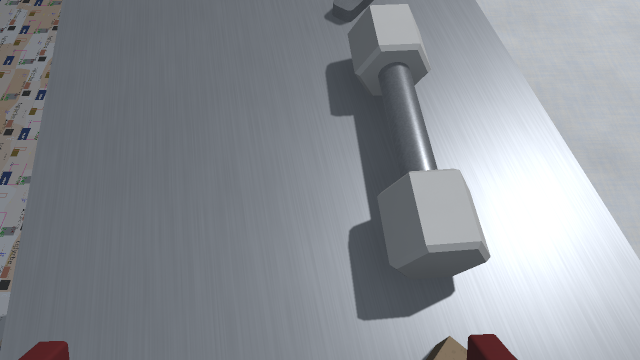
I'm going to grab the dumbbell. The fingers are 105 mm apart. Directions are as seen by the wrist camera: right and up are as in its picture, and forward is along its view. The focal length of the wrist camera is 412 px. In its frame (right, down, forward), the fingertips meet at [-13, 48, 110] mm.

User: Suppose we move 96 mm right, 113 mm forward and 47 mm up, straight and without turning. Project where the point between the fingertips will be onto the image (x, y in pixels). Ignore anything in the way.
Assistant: [474, 180]

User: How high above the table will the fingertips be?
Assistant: 60 mm

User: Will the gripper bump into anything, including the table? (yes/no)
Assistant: no
